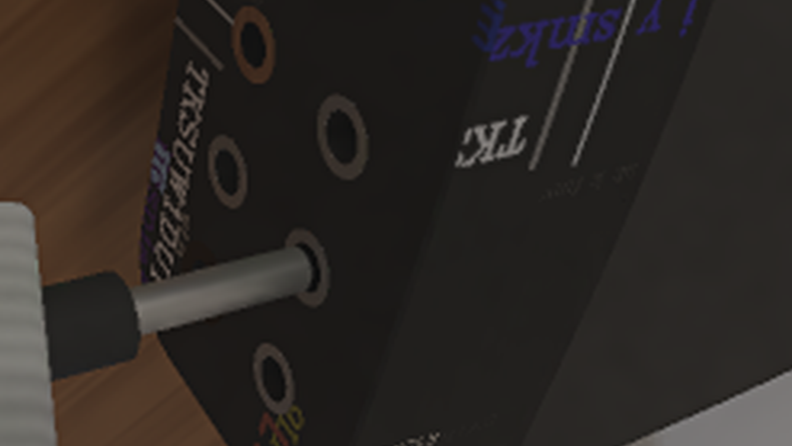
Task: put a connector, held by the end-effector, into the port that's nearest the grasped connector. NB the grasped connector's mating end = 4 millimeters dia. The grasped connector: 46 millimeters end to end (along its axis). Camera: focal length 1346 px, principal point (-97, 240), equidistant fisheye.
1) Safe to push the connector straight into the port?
Yes. It's lined up and straight, so guide it straight in.
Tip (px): (303, 267)
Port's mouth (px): (306, 267)
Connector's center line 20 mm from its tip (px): (96, 321)
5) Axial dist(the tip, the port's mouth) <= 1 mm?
Yes
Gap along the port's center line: 0.000 m
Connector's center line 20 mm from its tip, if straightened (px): (96, 320)
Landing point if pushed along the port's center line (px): (305, 267)
